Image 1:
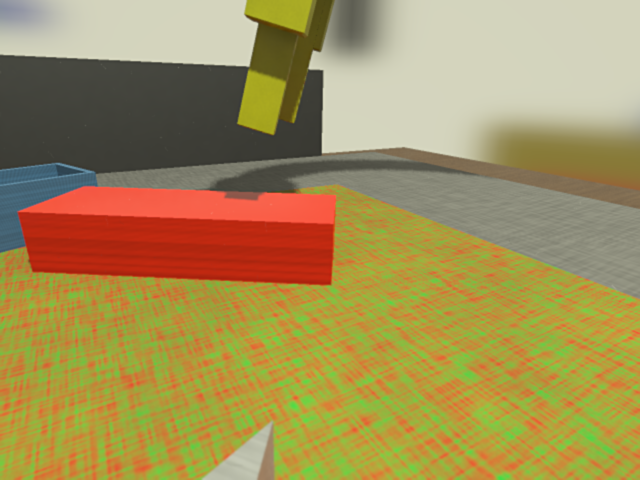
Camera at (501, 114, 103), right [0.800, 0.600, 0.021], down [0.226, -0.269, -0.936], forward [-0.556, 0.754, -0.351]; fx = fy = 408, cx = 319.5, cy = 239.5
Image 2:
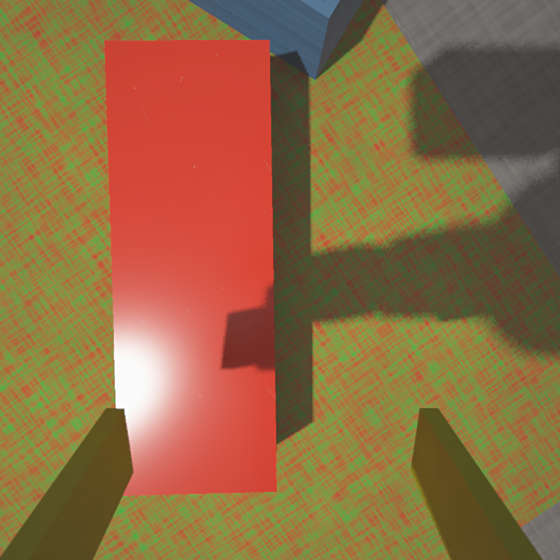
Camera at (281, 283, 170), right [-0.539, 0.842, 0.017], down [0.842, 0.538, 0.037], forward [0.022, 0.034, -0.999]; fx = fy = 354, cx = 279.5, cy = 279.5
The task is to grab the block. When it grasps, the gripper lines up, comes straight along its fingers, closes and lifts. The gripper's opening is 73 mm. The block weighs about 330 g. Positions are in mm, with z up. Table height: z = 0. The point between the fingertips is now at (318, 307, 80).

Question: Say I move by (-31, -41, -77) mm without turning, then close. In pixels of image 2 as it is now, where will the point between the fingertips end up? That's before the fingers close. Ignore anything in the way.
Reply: (235, 259)

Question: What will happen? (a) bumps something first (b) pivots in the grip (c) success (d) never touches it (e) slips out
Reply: a
